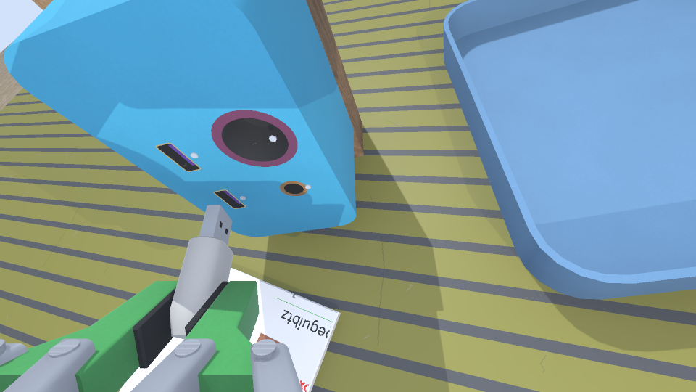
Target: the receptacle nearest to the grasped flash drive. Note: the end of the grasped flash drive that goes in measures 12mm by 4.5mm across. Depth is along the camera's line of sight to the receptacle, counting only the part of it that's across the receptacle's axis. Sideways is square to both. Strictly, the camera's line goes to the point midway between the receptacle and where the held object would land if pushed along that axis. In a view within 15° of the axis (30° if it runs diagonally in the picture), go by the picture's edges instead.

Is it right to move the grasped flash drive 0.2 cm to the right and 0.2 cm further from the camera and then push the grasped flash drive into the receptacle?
No. Roll the grasped flash drive 15.6 deg anticlockwise, as seen from its tail end. Then make that move, and slide it straight in.
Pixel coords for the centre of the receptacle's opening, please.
(230, 199)
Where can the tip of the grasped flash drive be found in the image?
(220, 213)
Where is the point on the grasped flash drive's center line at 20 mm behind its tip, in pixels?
(207, 270)
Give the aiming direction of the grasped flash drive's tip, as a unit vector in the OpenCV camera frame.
[-0.02, -0.85, 0.52]
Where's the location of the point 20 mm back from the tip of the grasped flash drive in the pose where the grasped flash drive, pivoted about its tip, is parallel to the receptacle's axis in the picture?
(207, 270)
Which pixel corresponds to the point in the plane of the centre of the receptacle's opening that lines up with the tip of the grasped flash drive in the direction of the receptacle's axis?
(224, 195)
